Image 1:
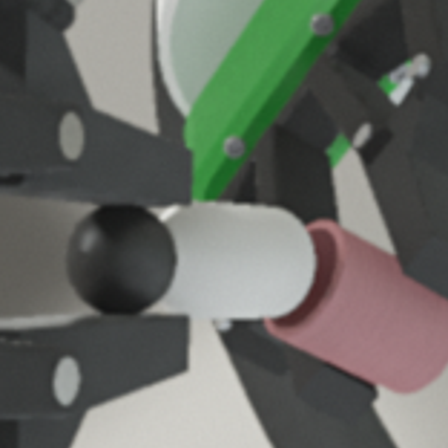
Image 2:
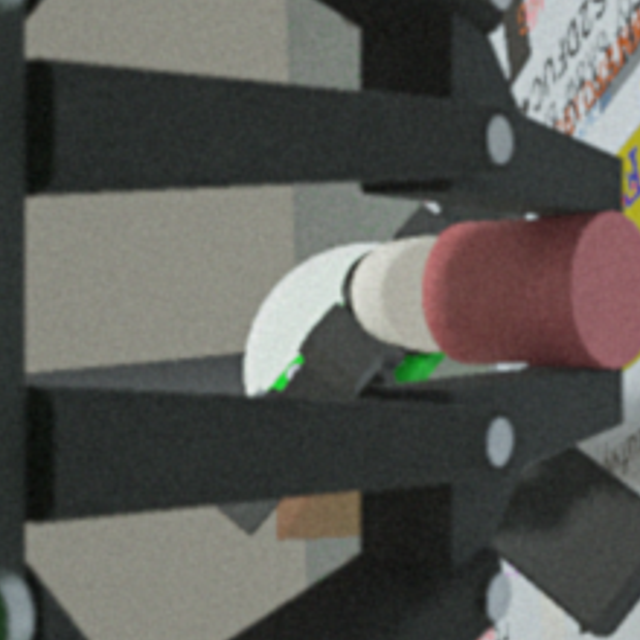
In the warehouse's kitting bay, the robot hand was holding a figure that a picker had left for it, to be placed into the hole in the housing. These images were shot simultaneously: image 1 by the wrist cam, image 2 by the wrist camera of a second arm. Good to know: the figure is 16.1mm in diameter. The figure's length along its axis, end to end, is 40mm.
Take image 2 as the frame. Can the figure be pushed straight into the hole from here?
No. Swing the figure's back end 33 degrees toward the camera, pivoting on its leading end. Then guide it straight in.
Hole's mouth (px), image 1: x=301, y=277
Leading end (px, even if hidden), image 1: x=269, y=262
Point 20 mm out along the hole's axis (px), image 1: x=193, y=222
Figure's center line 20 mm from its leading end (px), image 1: x=186, y=260
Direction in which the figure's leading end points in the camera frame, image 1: [0.67, 0.02, 0.75]
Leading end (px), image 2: x=435, y=294
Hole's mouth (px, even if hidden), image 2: x=467, y=293
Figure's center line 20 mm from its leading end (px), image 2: x=402, y=292
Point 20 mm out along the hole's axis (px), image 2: x=364, y=296
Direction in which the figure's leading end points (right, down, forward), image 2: [0.35, 0.01, -0.94]
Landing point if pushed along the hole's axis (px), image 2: x=468, y=293
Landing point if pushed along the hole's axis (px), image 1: x=300, y=278
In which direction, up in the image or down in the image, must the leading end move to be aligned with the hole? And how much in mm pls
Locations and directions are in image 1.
Up, 0.1 mm
